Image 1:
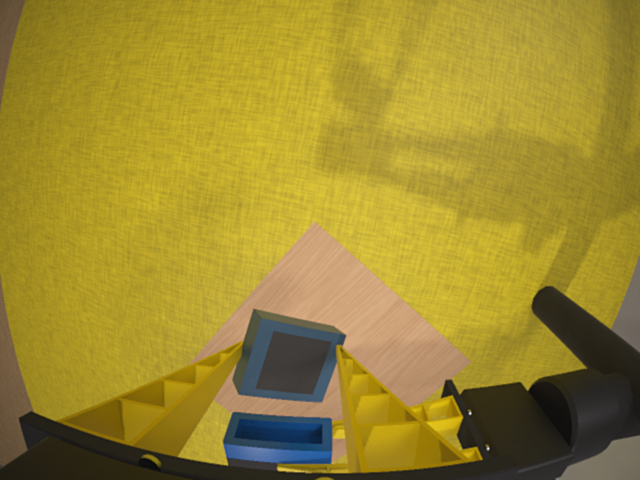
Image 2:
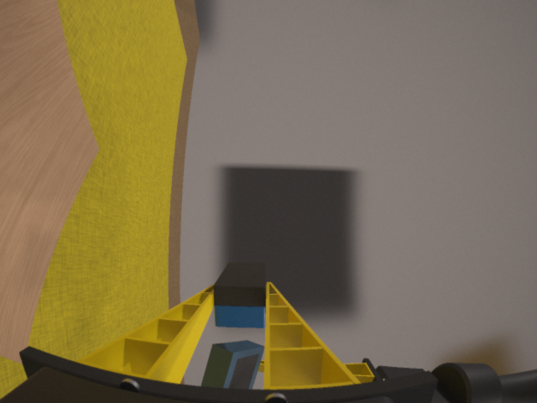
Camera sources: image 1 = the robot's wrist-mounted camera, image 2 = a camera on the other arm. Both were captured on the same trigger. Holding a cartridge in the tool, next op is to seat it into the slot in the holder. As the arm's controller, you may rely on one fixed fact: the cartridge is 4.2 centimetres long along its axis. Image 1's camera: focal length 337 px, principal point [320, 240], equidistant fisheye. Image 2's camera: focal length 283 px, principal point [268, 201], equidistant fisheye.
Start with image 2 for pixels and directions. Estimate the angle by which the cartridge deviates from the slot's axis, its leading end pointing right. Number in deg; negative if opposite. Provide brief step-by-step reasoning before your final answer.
Leading end at [241, 345]
30 mm back along its center line: [230, 383]
If it were straight, that would be at [242, 380]
The difference has a component of 12.4 px left
At about 1.43 px/mm, that's 12.4 / 1.43 = 8.7 mm
Its back end leans asin(8.7 / 30) = 17° that way, so its leading end points right
Final answer: 17
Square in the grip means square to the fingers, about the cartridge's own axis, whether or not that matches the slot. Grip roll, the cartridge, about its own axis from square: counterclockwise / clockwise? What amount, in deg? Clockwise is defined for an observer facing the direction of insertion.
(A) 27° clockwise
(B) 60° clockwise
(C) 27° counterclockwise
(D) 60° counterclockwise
C
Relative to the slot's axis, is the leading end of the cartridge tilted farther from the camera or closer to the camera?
farther
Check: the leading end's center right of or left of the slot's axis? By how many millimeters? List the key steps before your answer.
Leading end at [241, 345], slot at [244, 307]
Gap along the axis ≈ 28.5 mm
Pushed straight in, it lands at [240, 307]
Its miss has a component of 4.7 px left
Scale that way ≈ 1.54 px/mm
Offset = 4.7 / 1.54 = 3.1 mm
Final answer: left, 3.1 mm
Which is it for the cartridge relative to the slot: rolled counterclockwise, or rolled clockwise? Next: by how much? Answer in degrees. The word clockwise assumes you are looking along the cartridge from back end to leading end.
counterclockwise, 25°
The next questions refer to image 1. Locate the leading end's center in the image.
[277, 392]
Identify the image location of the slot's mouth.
[279, 431]
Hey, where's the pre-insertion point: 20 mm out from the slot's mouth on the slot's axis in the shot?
[277, 407]
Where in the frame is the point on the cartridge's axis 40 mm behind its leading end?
[299, 326]
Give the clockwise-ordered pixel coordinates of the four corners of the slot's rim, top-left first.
[239, 418], [322, 423], [322, 444], [233, 437]
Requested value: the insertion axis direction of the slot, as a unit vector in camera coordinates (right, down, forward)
[-0.02, 0.97, 0.25]
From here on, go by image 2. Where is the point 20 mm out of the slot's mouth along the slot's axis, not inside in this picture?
[245, 334]
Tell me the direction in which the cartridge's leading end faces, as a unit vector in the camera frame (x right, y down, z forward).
[0.26, -0.92, 0.29]
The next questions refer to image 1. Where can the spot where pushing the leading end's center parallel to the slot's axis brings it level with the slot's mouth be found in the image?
[279, 428]
